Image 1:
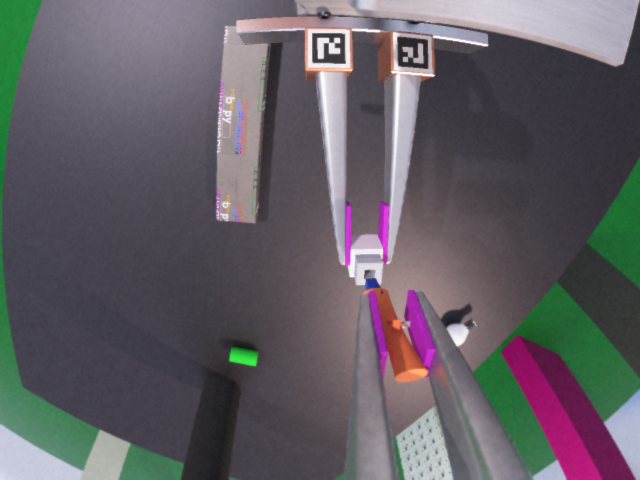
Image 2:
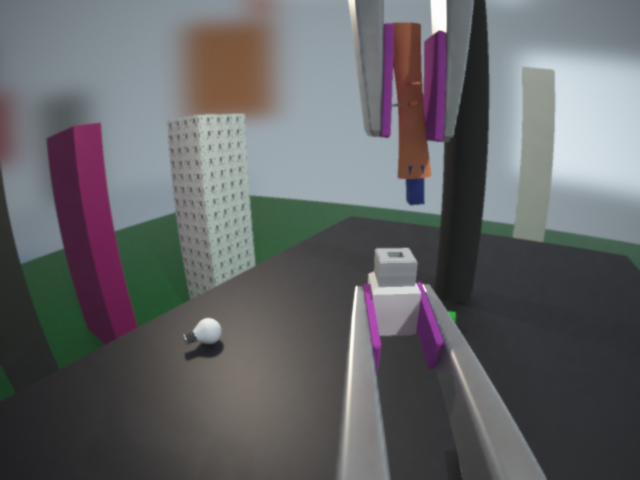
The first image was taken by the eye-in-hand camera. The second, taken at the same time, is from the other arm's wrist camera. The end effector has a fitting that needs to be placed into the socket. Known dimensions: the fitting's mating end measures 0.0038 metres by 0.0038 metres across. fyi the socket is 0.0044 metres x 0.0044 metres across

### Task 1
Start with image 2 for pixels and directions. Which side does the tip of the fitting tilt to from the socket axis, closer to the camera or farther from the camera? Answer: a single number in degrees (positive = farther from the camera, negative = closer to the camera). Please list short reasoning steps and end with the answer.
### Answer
If it were straight, the fitting would be seen about 77° from end-on
It's seen about 74° from end-on
Its rear end leans 77 - 74 = 3° closer to the camera, so its tip points farther from the camera
=> 3

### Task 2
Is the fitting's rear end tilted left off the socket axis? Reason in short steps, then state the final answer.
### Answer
Tip at (415, 202)
30 mm back along its center line: (408, 78)
If it were straight, that would be at (417, 79)
The difference has a component of 9.5 px left
At about 4.28 px/mm, that's 9.5 / 4.28 = 2.2 mm
Its rear end leans asin(2.2 / 30) = 4° that way, so its tip points right
=> yes

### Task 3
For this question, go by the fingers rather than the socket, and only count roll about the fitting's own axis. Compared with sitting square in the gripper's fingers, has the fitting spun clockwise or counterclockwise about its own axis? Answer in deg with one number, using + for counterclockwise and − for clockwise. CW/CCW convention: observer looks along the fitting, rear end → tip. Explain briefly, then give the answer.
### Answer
Across its tip, its midline runs from (407, 203) to (422, 202)
Square in the fingers, that would run from (407, 203) to (422, 202)
So it's rolled about 0°
=> 0

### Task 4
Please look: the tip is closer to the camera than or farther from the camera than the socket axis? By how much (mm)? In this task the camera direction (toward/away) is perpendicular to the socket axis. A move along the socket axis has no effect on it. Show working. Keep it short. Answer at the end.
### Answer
Image 2: tip at (415, 202), socket at (395, 254)
Image 1: tip at (370, 282), socket at (369, 274)
Let g be the gap along the axis, d the offset away from image 2's camera, and s the offset to the right in image 2
s ≈ 4.4 mm
In image 2 it looks 12.9 mm out along the axis: 0.93 g + 0.37 d - 0.01 s = 12.9
In image 1 it looks -0.6 mm across the axis (right is positive): -0.52 d - 0.85 s = -0.6
Solving: g = 16.3 mm, d = -6.0 mm
=> 6.0 mm closer

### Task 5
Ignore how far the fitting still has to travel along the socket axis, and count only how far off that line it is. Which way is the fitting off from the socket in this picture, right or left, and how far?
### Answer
Right, 4.4 mm

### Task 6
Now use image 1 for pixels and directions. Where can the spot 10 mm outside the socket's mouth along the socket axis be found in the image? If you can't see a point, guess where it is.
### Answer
(373, 289)

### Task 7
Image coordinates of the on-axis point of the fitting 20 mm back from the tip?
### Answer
(386, 318)

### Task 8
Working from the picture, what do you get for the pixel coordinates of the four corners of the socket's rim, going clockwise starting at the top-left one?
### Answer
(364, 270), (375, 269), (374, 279), (363, 279)

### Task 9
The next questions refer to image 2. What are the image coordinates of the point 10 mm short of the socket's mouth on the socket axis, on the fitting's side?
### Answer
(397, 219)

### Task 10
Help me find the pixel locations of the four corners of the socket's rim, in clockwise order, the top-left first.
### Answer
(386, 251), (401, 251), (404, 257), (389, 257)

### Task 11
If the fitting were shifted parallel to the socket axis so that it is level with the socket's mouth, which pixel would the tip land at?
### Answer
(411, 264)

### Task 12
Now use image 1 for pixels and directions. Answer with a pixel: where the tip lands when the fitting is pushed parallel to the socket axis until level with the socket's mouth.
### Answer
(363, 259)
